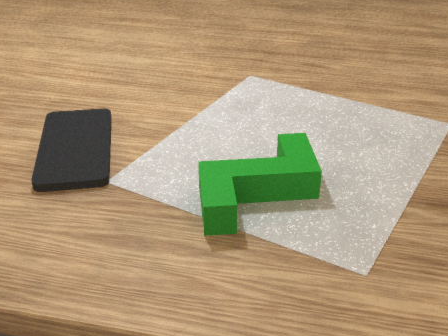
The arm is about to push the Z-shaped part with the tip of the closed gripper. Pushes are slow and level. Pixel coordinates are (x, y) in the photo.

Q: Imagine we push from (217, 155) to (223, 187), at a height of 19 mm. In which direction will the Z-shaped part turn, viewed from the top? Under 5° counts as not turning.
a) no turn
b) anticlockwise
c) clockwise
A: b
